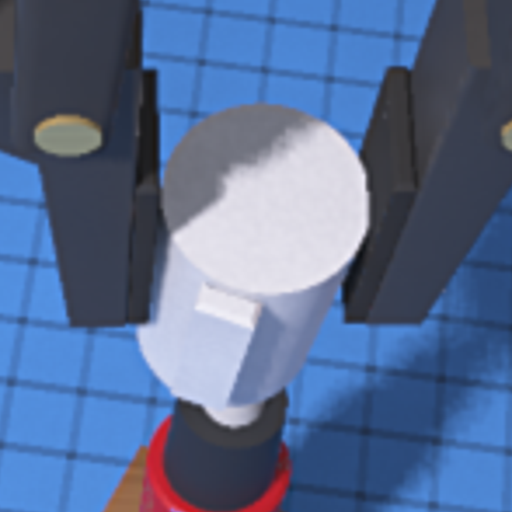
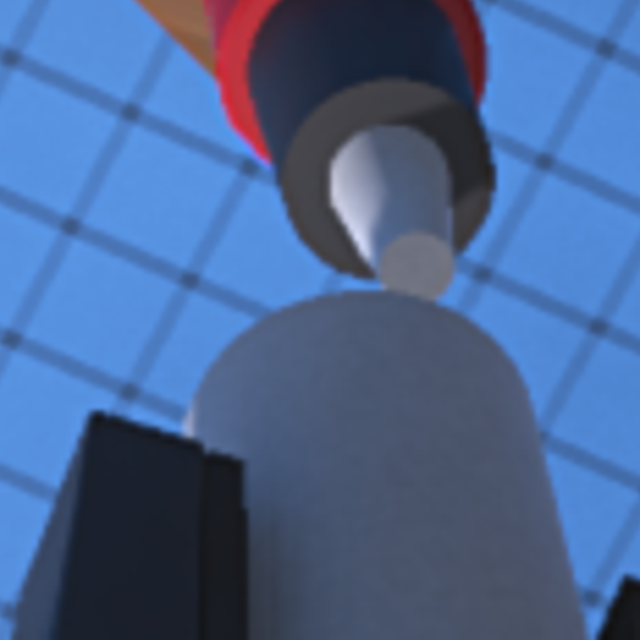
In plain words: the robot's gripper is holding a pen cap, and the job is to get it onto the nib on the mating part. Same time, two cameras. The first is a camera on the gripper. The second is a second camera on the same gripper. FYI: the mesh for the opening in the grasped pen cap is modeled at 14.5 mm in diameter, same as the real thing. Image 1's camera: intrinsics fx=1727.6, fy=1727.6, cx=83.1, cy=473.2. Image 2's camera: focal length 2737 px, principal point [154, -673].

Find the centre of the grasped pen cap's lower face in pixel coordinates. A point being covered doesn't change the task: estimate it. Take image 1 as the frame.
[224, 325]
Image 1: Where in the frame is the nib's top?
[244, 351]
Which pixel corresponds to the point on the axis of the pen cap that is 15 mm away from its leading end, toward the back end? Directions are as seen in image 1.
[244, 263]
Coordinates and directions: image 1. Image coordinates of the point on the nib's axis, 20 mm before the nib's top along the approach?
[267, 249]
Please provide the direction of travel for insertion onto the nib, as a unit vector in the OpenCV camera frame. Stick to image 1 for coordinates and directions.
[-0.03, 0.43, 0.90]
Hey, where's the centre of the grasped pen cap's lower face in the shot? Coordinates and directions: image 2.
[359, 438]
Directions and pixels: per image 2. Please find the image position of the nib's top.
[416, 269]
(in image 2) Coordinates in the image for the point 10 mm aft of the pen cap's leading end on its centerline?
[379, 580]
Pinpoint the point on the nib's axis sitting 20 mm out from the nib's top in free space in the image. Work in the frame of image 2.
[479, 468]
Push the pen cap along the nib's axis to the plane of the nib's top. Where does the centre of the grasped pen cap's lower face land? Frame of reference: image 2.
[330, 317]
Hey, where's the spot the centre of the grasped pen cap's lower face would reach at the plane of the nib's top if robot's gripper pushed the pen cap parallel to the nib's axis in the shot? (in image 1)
[212, 384]
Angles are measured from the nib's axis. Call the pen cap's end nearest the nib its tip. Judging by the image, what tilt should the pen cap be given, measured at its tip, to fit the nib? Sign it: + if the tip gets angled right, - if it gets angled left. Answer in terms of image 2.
-4°
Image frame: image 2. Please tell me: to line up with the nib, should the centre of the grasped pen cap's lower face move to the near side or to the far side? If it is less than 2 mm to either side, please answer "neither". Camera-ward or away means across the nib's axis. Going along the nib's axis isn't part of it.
neither
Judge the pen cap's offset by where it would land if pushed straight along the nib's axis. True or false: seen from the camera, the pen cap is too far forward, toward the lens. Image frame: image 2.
False
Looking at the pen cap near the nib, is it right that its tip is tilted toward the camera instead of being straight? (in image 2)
Yes
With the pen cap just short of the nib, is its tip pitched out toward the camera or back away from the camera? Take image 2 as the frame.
Out toward the camera
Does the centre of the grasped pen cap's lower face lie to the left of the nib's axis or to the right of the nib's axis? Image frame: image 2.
Left
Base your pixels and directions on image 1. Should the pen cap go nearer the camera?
No
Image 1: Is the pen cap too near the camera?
Yes
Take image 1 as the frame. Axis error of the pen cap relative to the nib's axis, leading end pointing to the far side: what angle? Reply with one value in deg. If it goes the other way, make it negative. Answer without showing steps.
8
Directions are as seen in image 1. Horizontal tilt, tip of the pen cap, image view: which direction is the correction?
Right
